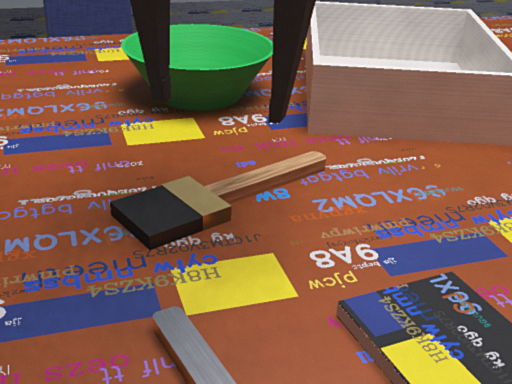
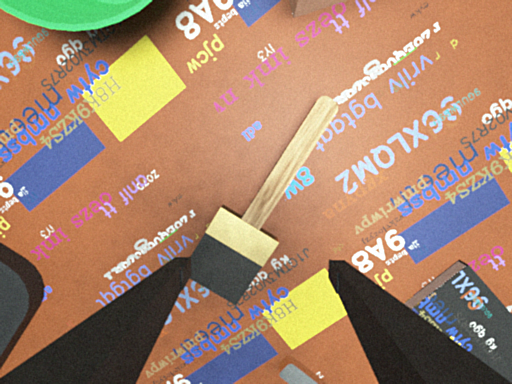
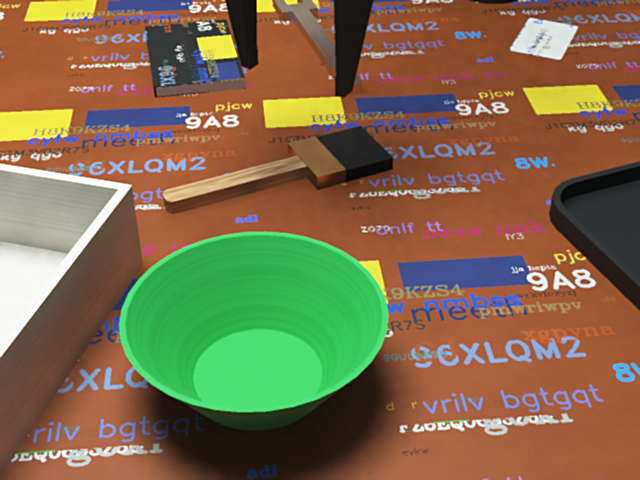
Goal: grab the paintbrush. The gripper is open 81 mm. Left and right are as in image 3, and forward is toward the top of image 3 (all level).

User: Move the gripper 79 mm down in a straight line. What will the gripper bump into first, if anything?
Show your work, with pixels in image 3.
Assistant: Path of the gripper's tip: [295, 80] to [297, 163]
Height above the table: 83 mm to 4 mm
After 72 mm, a finger hits the paintbrush at [341, 166].
Answer: The paintbrush
